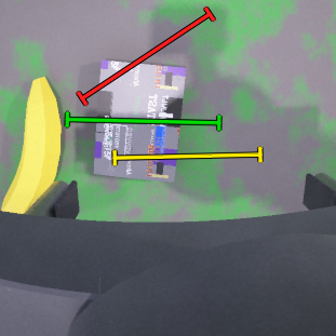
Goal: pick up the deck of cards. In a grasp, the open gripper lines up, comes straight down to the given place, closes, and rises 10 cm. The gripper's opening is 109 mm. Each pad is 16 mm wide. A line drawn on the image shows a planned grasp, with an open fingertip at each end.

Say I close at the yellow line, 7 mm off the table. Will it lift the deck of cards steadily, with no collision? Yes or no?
No
